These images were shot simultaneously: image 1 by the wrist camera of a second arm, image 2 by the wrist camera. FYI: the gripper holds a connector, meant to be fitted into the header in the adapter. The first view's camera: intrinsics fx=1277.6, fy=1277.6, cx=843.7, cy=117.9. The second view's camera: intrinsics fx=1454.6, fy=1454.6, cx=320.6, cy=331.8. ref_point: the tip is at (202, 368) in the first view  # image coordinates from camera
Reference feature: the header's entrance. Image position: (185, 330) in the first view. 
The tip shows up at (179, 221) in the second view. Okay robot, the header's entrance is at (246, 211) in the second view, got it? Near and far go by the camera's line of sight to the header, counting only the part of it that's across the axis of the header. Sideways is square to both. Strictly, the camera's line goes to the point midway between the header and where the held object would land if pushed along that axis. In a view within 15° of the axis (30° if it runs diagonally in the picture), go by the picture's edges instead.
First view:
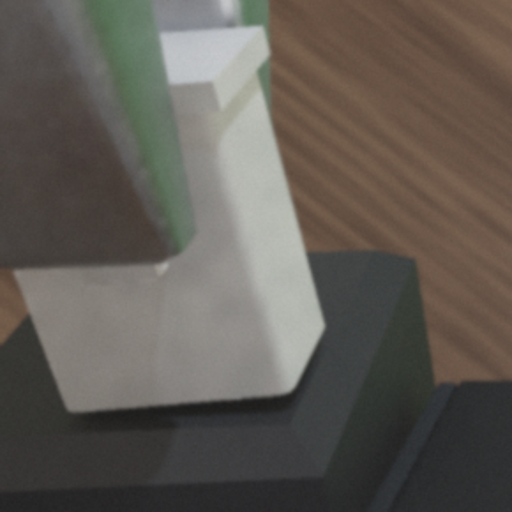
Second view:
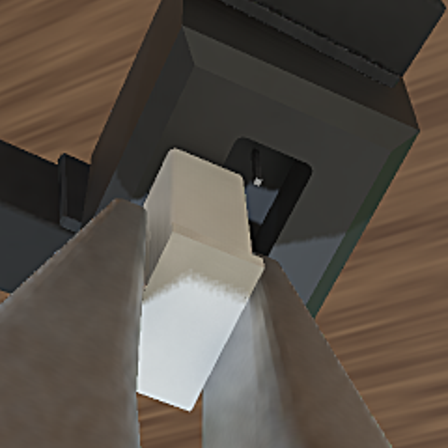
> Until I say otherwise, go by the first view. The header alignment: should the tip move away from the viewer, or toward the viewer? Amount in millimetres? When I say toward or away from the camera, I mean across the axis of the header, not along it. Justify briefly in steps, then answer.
The first view: tip at (202, 368), header at (185, 330)
The second view: tip at (179, 221), header at (246, 211)
Let g be the gap along the axis, d the offset away from the first view's camera, and s the offset to the right in the first view
s ≈ 0.4 mm
In the first view it looks -2.8 mm out along the axis: 0.86 g + 0.51 d = -2.8
In the second view it looks -7.1 mm across the axis (right is positive): 1.0 d - 0.03 s = -7.1
Solving: g = 0.9 mm, d = -7.1 mm
=> 7.1 mm away
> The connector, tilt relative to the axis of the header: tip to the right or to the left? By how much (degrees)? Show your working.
Tip at (202, 368)
10 mm back along its center line: (162, 245)
If it were straight, that would be at (171, 245)
The difference has a component of 8.4 px to the left
At about 17.04 px/mm, that's 8.4 / 17.04 = 0.5 mm
Its back end leans asin(0.5 / 10) = 3° that way, so its tip points to the right
=> 3 degrees right
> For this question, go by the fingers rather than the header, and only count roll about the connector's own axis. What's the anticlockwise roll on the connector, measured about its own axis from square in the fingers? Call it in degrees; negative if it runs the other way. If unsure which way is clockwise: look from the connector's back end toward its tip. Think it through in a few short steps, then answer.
Across its tip, its midline runs from (92, 377) to (311, 359)
Square in the fingers, that would run from (92, 377) to (311, 359)
So it's rolled about 0°
=> 0
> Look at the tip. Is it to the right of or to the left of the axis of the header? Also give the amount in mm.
0.4 mm right
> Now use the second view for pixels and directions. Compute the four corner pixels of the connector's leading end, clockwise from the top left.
(171, 145), (245, 176), (187, 293), (114, 265)
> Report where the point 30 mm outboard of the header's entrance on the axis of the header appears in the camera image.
(256, 361)
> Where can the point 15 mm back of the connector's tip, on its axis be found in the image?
(181, 284)
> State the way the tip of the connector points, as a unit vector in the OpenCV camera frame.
[-0.09, -0.47, 0.88]
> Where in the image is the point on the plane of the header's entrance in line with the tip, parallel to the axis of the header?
(179, 217)
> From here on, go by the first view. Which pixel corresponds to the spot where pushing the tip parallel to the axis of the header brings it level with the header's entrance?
(204, 379)
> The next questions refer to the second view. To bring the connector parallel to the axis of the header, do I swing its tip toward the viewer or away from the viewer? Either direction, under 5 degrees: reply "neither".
neither
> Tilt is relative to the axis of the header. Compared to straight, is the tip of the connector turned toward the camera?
No
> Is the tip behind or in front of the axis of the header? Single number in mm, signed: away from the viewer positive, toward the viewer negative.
+0.6
